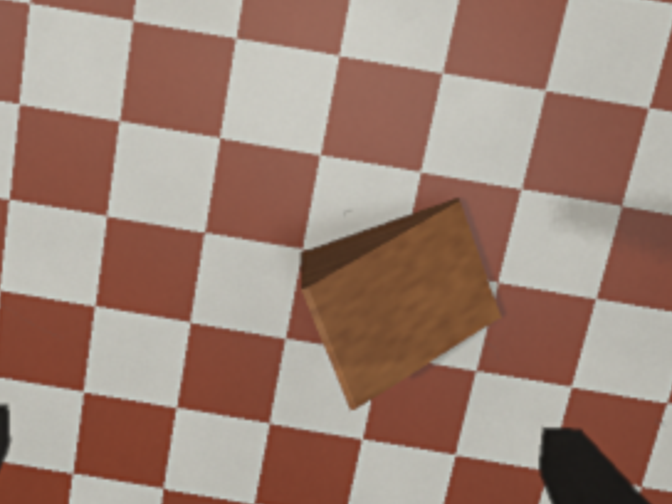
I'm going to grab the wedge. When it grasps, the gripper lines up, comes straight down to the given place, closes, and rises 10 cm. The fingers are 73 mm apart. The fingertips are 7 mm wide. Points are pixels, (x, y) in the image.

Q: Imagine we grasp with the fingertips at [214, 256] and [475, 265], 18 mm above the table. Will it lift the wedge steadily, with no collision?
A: No.
